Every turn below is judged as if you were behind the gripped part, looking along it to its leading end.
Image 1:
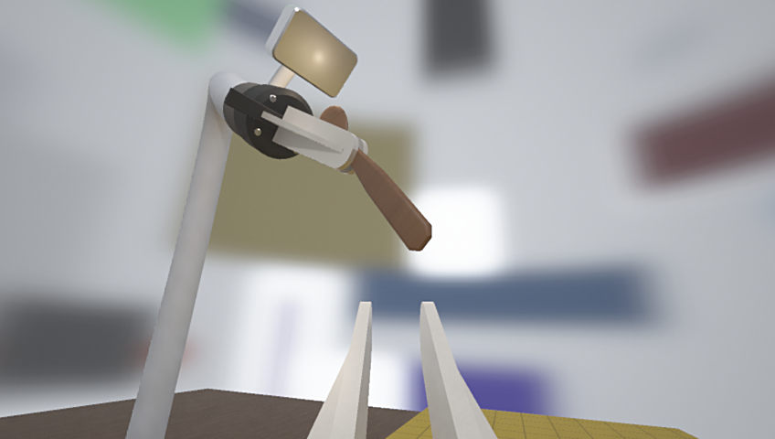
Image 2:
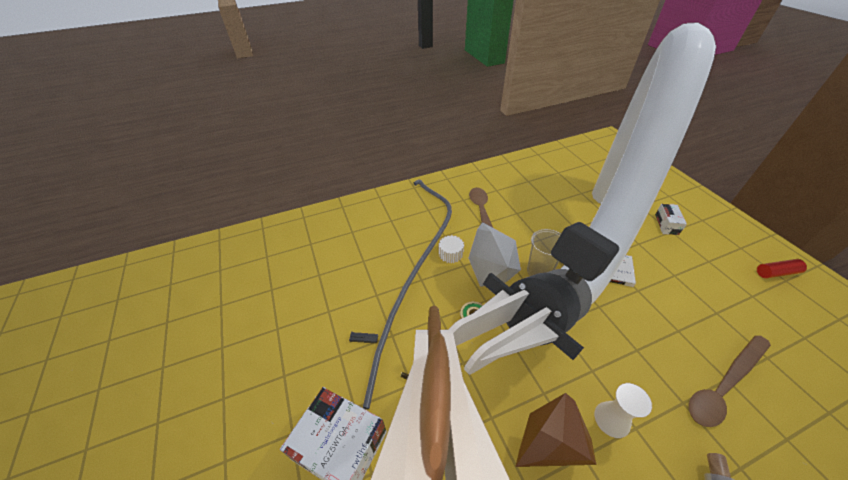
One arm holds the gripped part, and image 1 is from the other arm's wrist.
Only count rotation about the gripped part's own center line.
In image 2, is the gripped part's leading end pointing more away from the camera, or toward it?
away

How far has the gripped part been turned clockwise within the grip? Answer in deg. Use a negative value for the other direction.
4
